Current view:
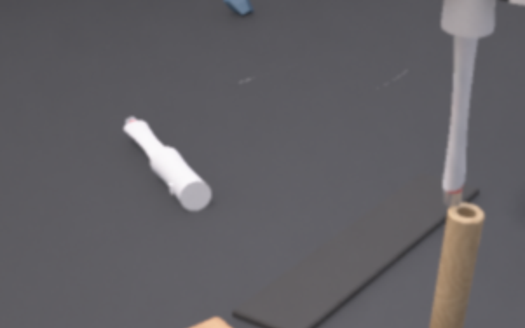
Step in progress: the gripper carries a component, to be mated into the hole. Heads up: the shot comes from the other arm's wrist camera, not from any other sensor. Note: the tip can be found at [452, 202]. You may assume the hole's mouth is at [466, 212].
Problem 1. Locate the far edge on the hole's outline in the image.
[467, 206]
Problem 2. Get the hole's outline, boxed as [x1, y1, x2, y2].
[456, 206, 476, 217]
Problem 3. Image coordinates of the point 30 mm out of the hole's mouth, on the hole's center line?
[487, 89]
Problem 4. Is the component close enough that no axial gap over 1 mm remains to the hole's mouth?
Yes
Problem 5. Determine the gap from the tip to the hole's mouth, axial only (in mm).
0.8 mm
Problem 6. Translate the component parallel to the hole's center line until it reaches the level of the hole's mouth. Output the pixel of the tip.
[451, 205]
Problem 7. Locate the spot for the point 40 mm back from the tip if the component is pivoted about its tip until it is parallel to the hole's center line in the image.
[479, 32]
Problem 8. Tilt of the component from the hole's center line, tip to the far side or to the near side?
Far side
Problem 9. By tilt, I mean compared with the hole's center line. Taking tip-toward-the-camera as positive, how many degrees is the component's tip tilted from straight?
-2 degrees
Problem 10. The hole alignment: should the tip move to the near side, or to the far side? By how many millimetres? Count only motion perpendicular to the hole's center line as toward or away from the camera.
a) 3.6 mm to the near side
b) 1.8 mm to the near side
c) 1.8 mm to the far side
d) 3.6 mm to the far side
b
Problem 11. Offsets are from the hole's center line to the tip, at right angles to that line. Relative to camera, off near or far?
Far
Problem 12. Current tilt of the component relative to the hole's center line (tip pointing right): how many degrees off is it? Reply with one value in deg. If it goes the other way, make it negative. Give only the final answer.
4
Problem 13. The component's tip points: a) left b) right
b
